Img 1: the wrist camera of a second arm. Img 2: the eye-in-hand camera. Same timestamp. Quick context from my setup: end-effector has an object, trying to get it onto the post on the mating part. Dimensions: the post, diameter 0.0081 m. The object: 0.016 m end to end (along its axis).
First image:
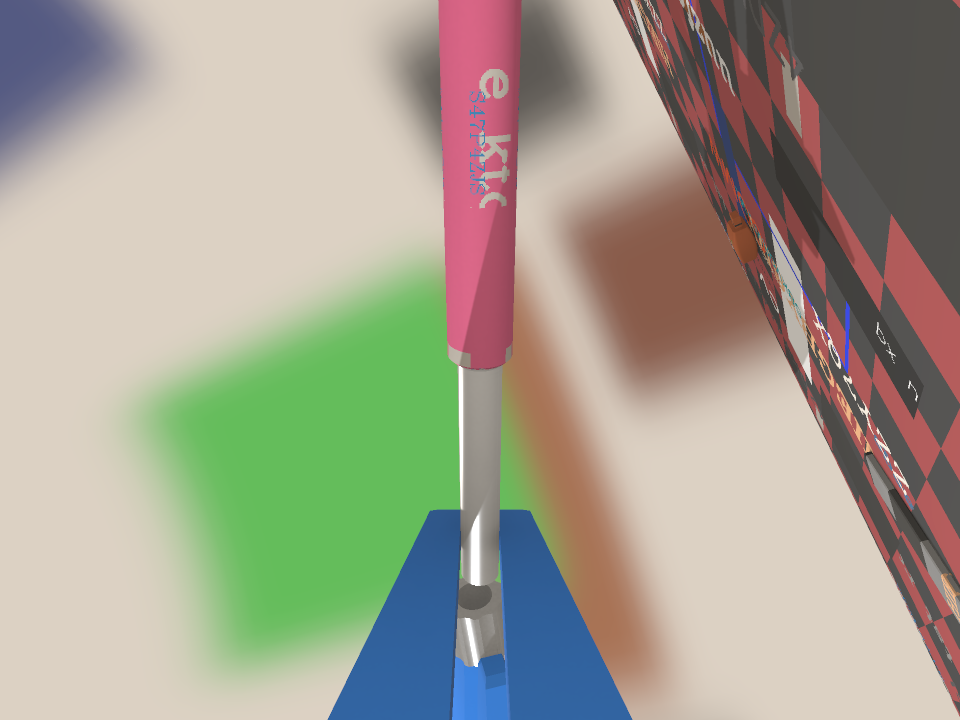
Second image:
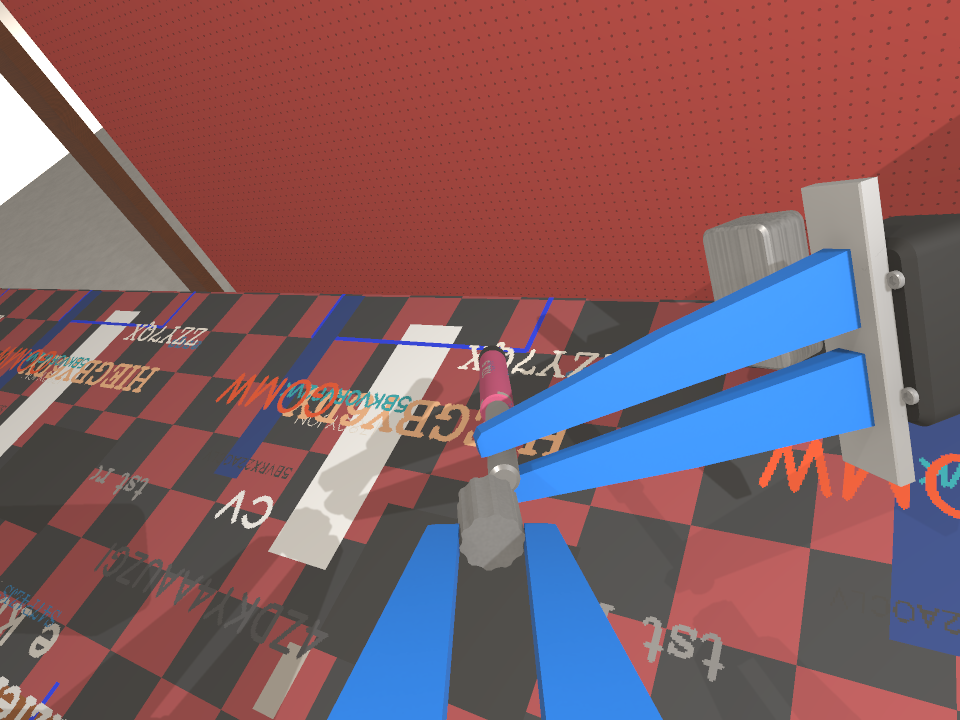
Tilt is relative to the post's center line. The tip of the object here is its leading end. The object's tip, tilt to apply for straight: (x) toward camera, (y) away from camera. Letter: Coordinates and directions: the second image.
y
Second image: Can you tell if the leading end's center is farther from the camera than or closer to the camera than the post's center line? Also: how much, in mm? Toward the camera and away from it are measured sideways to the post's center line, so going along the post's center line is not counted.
0.4 mm closer
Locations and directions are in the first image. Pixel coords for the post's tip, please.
[480, 574]
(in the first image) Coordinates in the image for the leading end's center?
[474, 595]
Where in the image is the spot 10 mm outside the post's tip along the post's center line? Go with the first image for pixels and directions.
[480, 606]
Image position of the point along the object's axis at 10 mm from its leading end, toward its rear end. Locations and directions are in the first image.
[479, 626]
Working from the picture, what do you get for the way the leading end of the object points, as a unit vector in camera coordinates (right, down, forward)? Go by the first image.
[-0.12, -0.89, -0.44]
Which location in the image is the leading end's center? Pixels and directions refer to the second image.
[486, 500]
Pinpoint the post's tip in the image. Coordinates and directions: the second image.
[504, 480]
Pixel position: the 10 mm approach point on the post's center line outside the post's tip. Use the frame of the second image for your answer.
[506, 498]
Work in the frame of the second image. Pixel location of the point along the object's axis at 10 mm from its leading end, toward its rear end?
[490, 526]
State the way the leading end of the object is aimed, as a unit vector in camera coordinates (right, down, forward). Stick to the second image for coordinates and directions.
[-0.07, -0.35, 0.93]
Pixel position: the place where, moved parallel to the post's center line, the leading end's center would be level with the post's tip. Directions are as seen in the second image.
[486, 480]
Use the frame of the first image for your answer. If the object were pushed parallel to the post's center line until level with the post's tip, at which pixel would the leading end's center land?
[473, 559]
